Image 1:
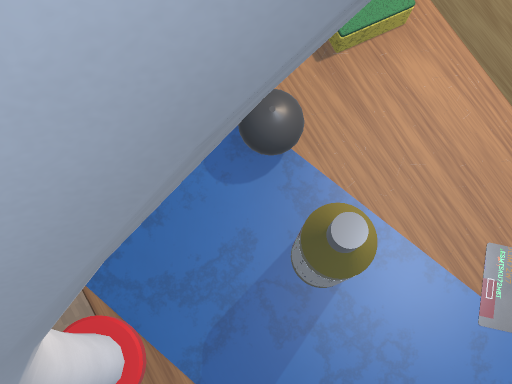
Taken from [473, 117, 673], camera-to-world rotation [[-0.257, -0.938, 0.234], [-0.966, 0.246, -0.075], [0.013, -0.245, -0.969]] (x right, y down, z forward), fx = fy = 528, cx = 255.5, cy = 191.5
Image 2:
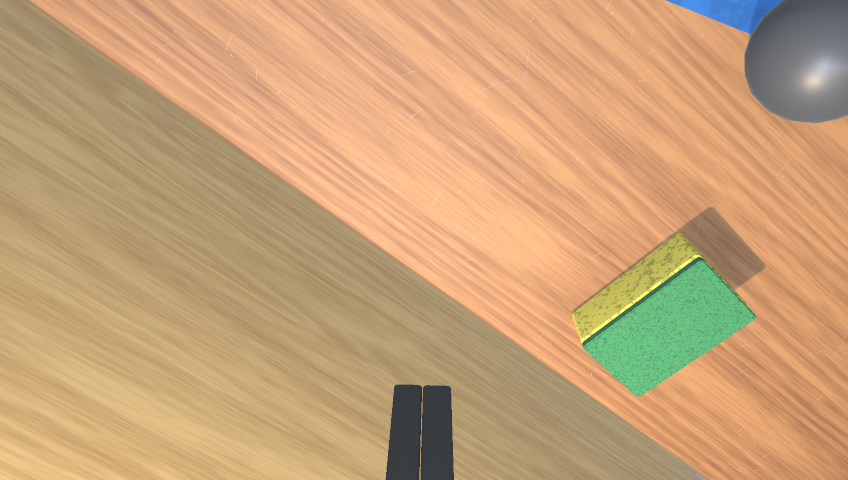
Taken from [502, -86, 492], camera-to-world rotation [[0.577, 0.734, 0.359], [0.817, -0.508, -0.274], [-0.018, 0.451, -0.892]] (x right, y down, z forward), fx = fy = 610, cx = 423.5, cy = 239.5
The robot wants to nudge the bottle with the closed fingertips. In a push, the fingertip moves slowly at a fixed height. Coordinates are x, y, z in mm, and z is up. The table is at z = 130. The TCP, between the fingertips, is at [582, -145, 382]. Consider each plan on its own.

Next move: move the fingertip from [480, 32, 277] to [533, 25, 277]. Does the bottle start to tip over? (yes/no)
yes

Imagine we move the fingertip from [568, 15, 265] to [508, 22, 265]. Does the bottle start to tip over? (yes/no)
yes
